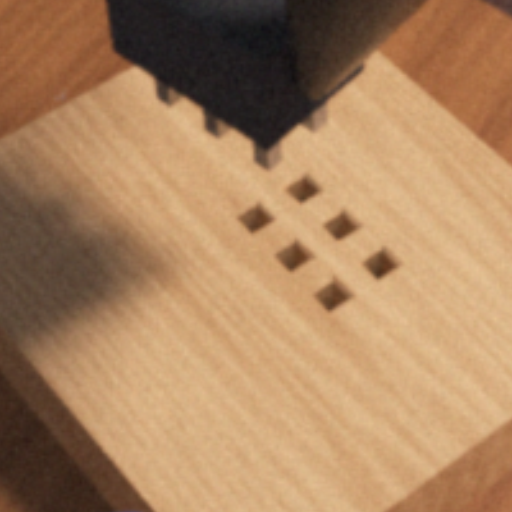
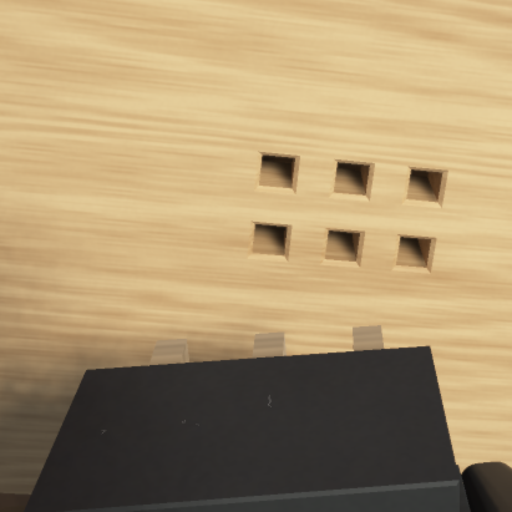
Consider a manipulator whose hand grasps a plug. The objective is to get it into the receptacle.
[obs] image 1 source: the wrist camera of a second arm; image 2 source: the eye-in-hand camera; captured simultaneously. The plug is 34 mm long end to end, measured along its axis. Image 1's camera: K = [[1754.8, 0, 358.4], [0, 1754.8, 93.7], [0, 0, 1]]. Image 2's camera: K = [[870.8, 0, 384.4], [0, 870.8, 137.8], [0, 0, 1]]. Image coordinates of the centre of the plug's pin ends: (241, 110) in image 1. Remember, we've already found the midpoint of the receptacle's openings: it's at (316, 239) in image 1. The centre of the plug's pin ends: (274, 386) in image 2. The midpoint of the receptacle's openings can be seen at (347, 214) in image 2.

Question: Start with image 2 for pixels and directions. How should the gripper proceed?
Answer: Turn the plug 10° clockwise, as seen from its rear end. Move the plug 11.3 mm right and 7.8 mm toward the camera. Then guide it straight in.
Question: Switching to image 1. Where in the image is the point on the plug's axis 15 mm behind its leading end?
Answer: (237, 51)
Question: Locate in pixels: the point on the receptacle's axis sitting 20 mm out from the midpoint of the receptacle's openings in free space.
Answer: (316, 172)
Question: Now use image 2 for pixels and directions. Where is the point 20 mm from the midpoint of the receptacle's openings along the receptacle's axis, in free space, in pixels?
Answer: (354, 271)
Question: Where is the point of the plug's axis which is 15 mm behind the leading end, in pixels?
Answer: (268, 467)
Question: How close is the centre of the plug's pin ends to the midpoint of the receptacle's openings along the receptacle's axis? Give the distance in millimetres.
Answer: 35.0 mm
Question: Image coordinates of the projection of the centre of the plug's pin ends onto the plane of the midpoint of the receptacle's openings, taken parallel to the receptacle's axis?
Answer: (279, 261)
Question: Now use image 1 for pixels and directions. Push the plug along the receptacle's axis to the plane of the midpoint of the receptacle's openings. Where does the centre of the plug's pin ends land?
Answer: (246, 232)
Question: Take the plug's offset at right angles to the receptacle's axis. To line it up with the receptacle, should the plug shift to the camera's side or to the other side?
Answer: the camera's side
